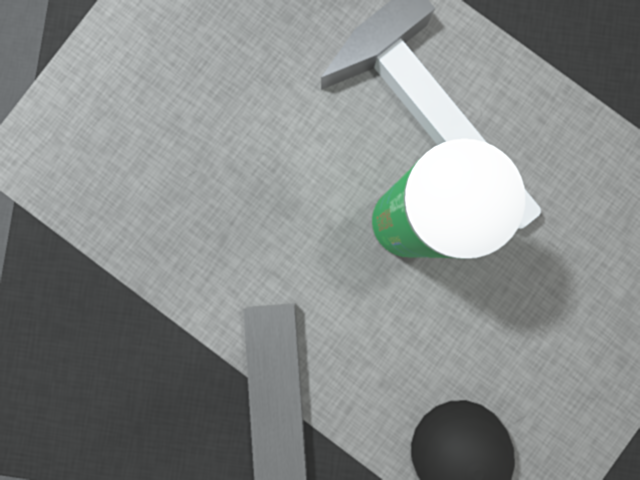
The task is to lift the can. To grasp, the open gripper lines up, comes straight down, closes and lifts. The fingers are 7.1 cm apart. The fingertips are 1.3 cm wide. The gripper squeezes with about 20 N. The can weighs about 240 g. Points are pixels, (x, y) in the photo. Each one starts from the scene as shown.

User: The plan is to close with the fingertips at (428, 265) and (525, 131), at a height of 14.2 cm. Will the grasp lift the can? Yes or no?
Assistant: No

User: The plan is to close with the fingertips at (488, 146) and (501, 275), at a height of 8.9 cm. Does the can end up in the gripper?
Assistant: No

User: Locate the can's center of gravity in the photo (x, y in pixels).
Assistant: (428, 212)
